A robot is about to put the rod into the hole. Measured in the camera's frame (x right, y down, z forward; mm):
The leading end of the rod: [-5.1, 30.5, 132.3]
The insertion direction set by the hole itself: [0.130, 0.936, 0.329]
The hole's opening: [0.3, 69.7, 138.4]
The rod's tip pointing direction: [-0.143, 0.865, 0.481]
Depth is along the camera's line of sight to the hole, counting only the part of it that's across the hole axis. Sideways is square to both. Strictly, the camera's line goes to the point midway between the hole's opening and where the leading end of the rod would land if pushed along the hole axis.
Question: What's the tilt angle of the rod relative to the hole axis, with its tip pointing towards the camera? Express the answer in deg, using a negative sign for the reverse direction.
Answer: -12
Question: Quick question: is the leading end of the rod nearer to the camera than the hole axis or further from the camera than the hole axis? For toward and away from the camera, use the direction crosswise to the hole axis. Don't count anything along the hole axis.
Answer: Further
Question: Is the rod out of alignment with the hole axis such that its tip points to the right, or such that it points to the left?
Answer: Left
